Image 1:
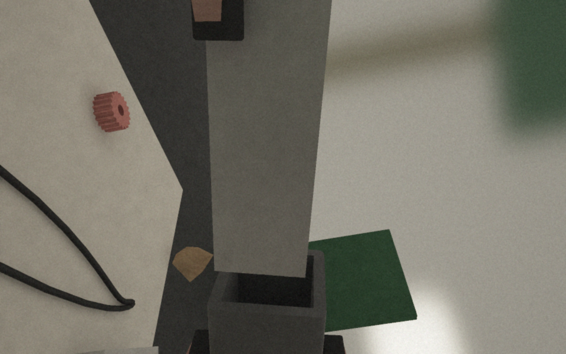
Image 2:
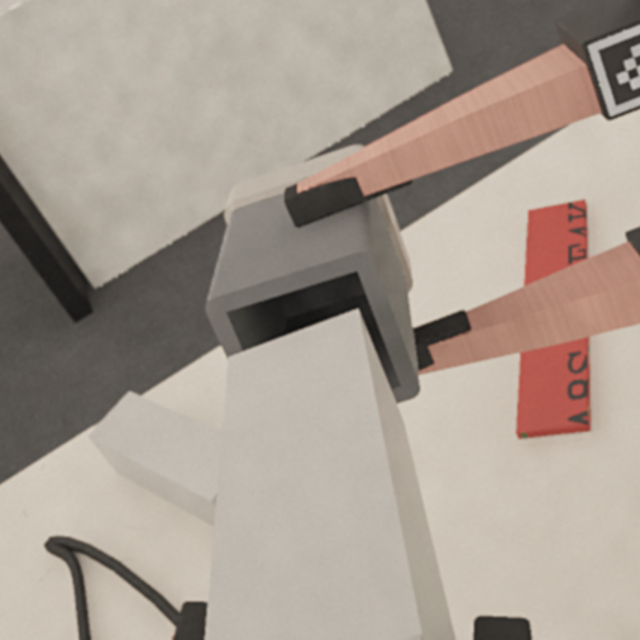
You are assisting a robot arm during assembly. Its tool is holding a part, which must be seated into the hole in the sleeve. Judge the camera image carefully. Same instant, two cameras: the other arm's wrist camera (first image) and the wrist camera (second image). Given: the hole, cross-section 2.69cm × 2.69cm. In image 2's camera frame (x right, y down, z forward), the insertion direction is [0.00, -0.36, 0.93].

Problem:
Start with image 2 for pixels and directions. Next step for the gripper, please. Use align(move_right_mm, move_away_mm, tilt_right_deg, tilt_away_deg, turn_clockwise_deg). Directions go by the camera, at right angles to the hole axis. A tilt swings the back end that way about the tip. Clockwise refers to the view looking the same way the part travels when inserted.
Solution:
align(-0.9, -2.4, -4, 3, 1)
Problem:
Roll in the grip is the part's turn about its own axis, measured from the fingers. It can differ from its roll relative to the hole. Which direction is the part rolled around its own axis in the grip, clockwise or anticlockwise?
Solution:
anticlockwise
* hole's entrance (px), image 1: [271, 276]
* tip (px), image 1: [264, 248]
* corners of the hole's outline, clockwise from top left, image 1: [237, 250], [313, 255], [313, 308], [220, 301]
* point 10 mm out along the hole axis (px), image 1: [272, 249]
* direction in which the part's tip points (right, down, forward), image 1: [-0.05, 0.89, 0.46]
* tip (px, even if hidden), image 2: [317, 388]
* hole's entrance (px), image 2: [314, 349]
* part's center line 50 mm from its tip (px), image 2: [333, 563]
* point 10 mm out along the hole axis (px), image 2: [313, 376]
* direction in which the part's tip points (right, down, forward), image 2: [-0.07, -0.31, 0.95]
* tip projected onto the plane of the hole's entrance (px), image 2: [318, 360]
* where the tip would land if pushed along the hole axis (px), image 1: [263, 275]
